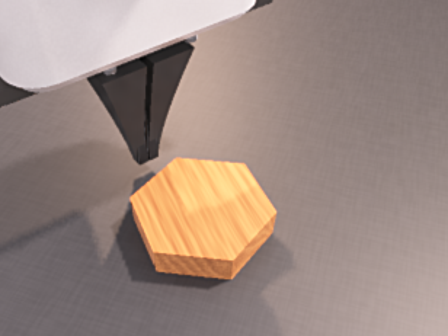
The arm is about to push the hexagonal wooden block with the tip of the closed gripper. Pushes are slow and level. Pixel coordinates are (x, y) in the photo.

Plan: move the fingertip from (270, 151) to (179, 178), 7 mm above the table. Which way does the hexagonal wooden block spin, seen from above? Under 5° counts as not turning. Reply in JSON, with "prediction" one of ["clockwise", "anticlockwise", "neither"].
{"prediction": "anticlockwise"}
